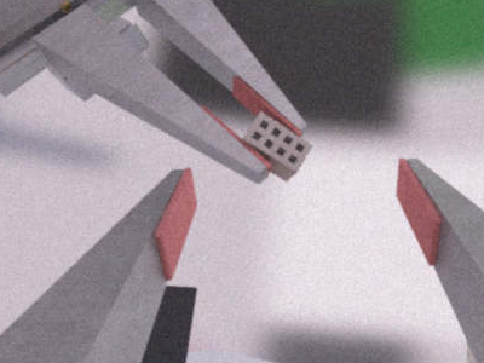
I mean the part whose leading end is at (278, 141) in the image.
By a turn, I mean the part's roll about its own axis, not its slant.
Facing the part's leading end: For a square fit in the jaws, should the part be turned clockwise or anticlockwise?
Clockwise
